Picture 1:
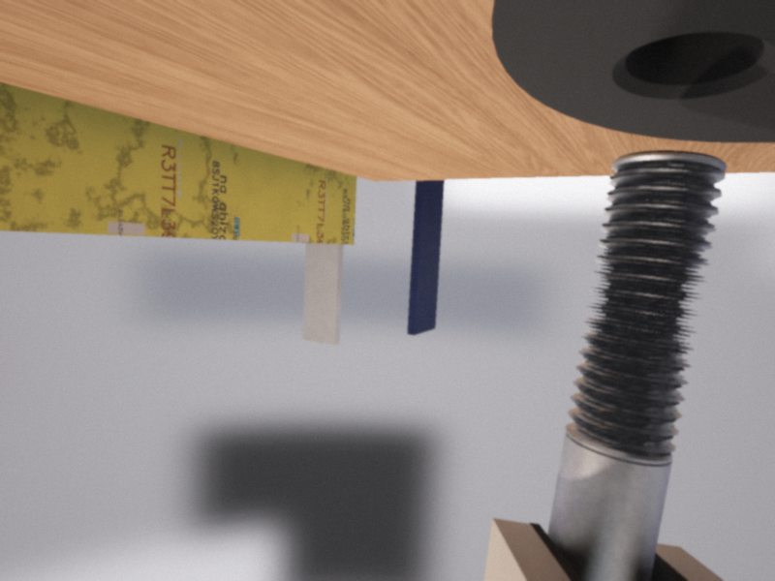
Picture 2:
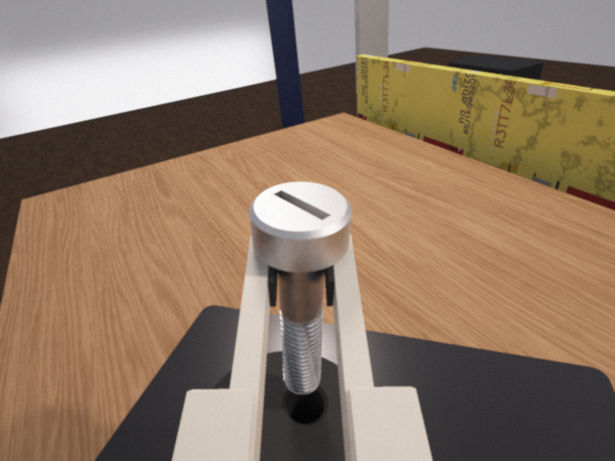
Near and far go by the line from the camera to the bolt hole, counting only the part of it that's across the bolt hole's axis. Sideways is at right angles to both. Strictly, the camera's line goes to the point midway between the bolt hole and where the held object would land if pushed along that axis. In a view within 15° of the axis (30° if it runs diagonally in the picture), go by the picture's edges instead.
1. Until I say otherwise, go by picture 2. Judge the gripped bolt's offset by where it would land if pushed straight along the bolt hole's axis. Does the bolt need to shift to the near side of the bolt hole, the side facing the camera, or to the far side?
near
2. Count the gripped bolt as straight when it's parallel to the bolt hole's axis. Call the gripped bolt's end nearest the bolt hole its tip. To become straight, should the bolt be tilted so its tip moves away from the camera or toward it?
It should be tilted so its tip moves away from the camera.
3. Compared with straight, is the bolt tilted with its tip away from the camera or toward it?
It's tilted with its tip toward the camera.
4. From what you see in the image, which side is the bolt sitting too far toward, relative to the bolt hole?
The left
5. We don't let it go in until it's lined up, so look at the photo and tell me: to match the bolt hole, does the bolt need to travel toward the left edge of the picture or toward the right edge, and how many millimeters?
Toward the right edge, 1.6 mm
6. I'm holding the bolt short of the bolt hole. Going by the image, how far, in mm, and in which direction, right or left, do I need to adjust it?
1.6 mm, right
